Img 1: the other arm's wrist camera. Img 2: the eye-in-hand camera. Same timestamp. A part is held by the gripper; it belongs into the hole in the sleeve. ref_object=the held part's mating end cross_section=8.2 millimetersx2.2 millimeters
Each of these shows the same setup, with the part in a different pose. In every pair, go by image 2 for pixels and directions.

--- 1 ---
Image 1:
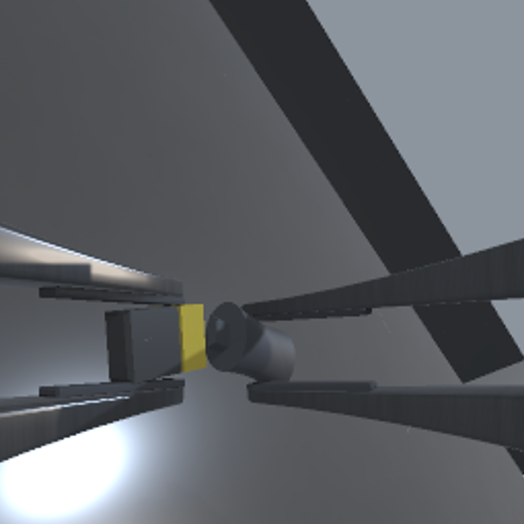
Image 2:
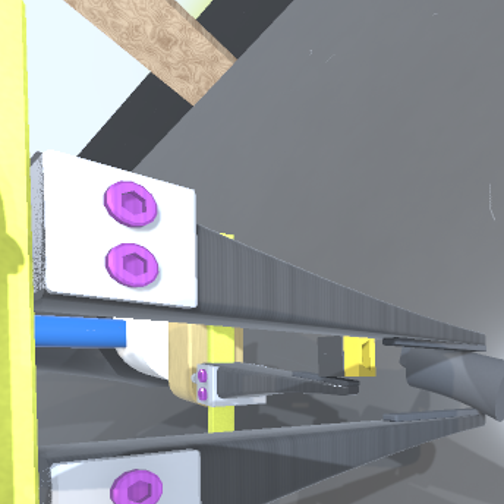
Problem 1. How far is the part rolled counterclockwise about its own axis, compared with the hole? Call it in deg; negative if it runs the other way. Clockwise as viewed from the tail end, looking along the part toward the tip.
-2
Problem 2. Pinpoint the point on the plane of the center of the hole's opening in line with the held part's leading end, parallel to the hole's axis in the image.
(376, 355)

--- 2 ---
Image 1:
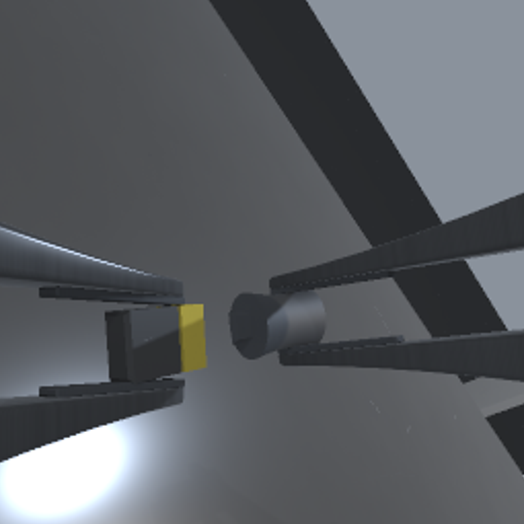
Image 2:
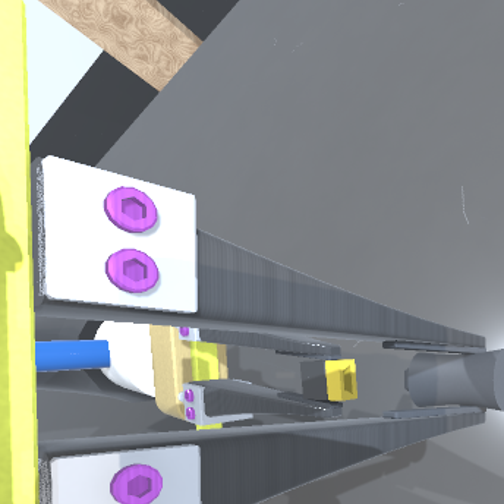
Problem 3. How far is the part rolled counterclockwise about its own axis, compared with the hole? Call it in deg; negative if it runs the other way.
-5
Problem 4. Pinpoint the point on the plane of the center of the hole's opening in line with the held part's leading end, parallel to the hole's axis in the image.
(359, 379)

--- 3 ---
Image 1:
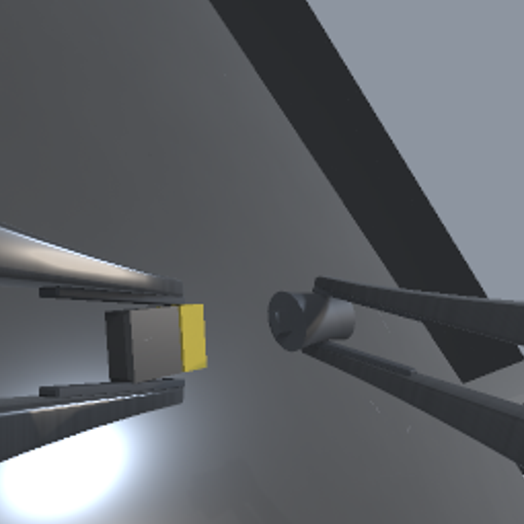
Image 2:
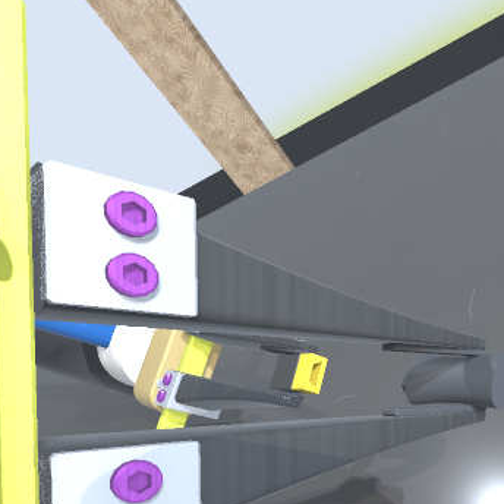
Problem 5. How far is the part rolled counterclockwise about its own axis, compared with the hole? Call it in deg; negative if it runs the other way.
-15
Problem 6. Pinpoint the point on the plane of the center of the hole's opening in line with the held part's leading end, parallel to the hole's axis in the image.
(326, 379)

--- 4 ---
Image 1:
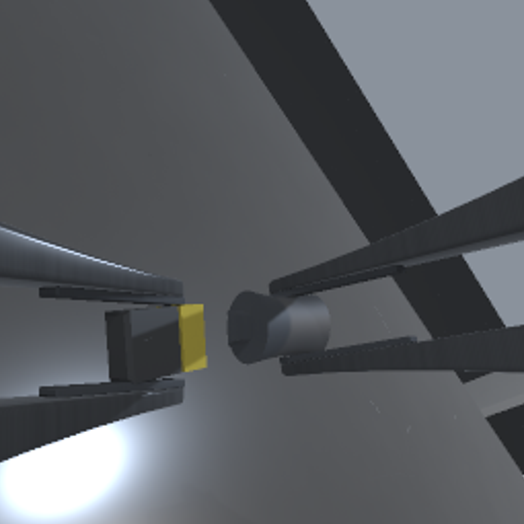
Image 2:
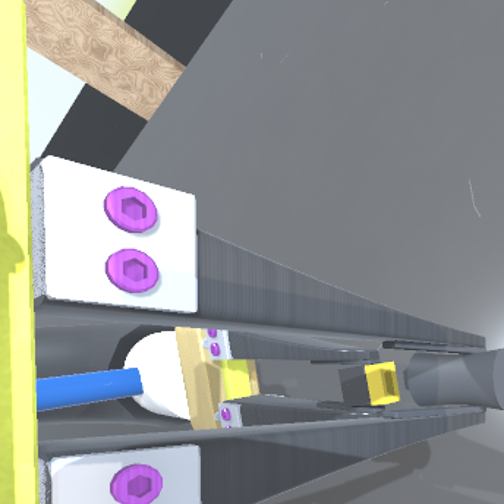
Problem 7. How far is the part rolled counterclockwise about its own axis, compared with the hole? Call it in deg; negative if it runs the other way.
0
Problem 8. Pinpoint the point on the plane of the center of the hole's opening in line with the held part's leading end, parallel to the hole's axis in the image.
(383, 381)

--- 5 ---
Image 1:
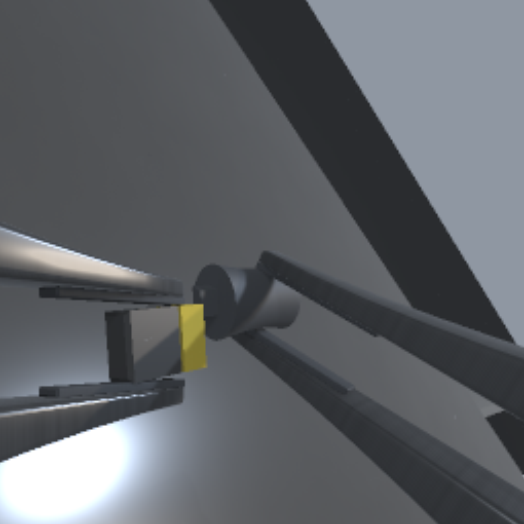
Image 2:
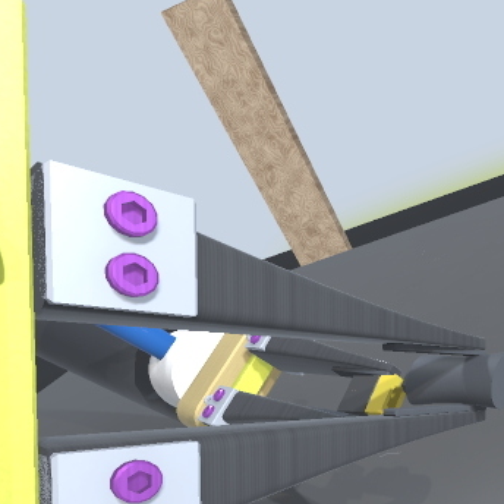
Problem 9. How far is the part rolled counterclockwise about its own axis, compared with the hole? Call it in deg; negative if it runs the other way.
-1
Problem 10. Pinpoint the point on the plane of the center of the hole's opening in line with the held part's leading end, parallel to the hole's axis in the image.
(402, 379)
